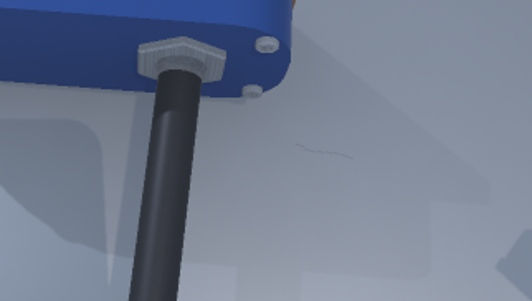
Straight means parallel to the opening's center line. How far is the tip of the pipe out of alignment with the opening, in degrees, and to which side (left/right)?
3 degrees, right
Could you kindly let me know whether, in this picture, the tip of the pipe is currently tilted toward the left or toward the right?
The tip is tilted toward the right.
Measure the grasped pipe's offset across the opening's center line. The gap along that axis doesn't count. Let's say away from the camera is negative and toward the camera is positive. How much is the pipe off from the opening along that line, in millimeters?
-2.1 mm
